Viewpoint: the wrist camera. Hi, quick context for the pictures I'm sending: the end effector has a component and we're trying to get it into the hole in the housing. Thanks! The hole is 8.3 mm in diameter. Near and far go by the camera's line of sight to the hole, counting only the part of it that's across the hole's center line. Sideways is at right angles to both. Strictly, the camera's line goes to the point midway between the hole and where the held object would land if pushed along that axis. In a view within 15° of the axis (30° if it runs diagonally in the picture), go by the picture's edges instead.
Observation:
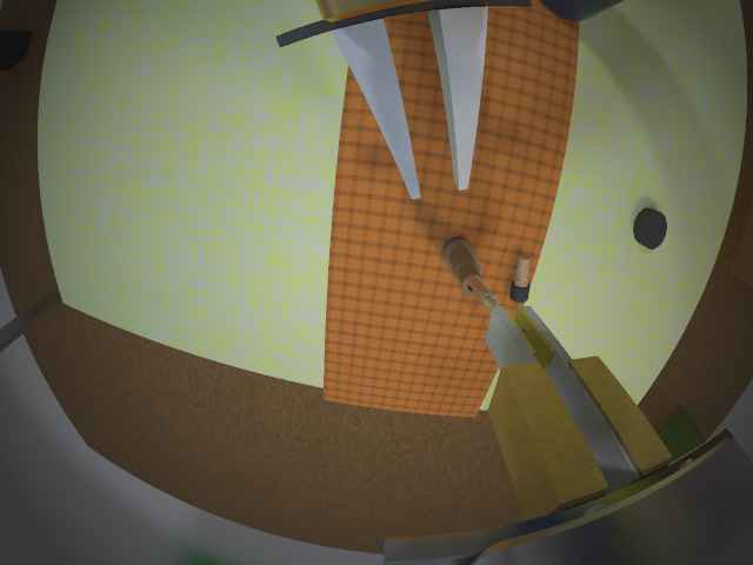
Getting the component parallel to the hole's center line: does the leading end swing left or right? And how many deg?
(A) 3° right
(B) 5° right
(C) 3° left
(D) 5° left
B
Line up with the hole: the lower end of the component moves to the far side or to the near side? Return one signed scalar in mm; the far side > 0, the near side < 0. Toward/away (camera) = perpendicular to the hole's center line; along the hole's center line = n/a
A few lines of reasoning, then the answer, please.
Leading end at (472, 280), hole at (473, 285)
Gap along the axis ≈ 11.1 mm
Pushed straight in, it lands at (469, 274)
Its miss has a component of 12.1 px to the near side
Scale that way ≈ 1.21 px/mm
Offset = 12.1 / 1.21 = 10.0 mm
=> 10.0
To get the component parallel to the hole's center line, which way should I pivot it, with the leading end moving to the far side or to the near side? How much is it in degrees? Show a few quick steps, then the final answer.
Leading end at (472, 280)
30 mm back along its center line: (483, 293)
If it were straight, that would be at (482, 301)
The difference has a component of 6.0 px to the near side
At about 1.41 px/mm, that's 6.0 / 1.41 = 4.3 mm
Its tail end leans asin(4.3 / 30) = 8° that way, so its leading end points to the far side
=> near side, 8°
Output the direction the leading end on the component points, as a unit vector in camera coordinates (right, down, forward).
[0.07, -0.26, 0.96]
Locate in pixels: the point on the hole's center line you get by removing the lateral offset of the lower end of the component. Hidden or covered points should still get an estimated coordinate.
(476, 292)
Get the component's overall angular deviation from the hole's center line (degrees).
10°
